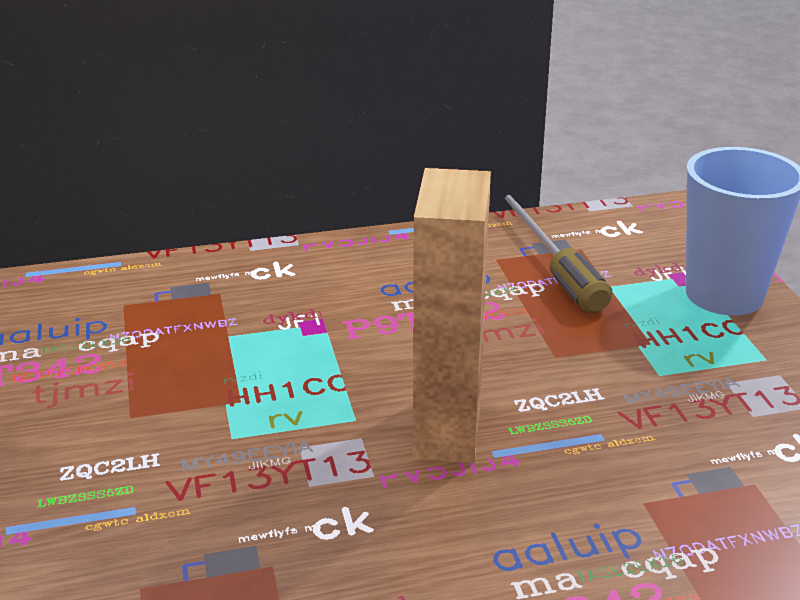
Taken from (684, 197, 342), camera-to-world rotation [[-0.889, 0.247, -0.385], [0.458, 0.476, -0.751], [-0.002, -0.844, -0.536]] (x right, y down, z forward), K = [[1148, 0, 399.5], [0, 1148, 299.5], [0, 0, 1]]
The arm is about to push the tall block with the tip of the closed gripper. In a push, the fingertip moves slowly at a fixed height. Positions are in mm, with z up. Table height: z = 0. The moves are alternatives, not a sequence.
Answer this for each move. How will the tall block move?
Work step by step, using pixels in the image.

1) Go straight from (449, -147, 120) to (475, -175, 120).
Center of mass: (450, 319)
Path: (528, 215) to (438, 200)
The push is 120 mm up, and the edge of the base is 16 mm past the center of mass.
Tipping takes table friction over about 0.1, and most tables have more.
Answer: It starts to tip over.

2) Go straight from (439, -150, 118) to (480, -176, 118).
Center of mass: (450, 319)
Path: (544, 211) to (426, 206)
The push is 118 mm up, and the edge of the base is 14 mm past the center of mass.
Tipping takes table friction over about 0.1, and most tables have more.
Answer: It starts to tip over.
